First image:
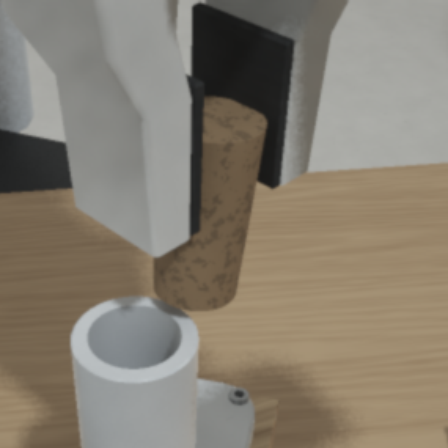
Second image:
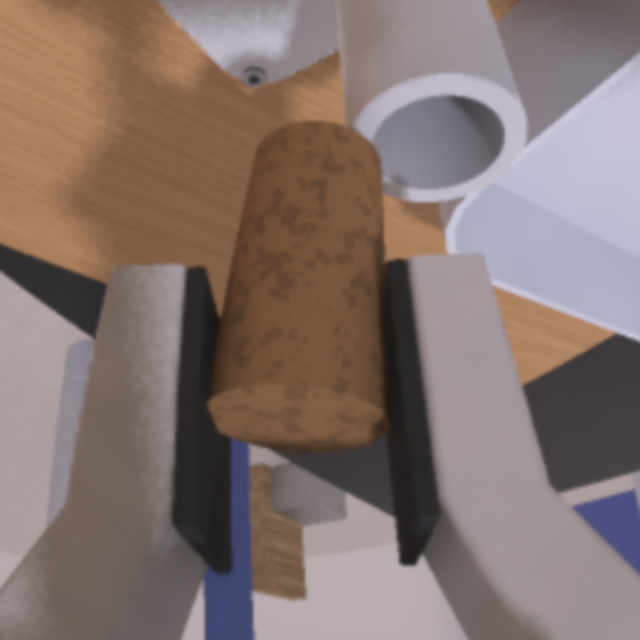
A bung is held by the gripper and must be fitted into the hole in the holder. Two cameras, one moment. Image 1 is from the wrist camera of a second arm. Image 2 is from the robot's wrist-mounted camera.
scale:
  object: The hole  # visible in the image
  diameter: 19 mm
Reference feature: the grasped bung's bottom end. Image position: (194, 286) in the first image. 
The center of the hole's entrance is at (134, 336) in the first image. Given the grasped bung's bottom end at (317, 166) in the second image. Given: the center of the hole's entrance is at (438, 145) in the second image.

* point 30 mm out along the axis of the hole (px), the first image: (130, 209)
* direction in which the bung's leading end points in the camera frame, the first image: [-0.05, 0.76, 0.65]
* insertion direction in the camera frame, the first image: [0.01, 0.71, 0.70]
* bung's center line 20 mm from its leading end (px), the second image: (306, 292)
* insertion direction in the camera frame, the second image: [-0.10, -0.74, 0.66]
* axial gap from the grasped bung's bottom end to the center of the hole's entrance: 3.1 mm
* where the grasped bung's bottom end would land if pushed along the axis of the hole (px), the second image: (317, 149)
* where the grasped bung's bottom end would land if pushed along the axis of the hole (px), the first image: (194, 298)
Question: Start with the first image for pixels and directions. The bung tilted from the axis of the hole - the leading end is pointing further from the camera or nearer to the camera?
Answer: nearer
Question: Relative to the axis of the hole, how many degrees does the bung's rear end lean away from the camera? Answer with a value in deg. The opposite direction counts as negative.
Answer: +4.4
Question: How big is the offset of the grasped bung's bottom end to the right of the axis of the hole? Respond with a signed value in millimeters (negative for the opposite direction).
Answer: +12.2
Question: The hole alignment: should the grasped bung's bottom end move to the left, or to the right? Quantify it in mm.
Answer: 12.2 mm left
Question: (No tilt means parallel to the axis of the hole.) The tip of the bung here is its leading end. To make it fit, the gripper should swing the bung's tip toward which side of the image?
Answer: Right
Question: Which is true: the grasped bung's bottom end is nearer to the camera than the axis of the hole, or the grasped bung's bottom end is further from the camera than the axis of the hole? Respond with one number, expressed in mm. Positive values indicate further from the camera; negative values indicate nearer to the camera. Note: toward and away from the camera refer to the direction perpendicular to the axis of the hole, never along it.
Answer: +11.7
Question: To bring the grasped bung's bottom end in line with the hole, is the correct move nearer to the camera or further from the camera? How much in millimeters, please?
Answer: 11.7 mm nearer
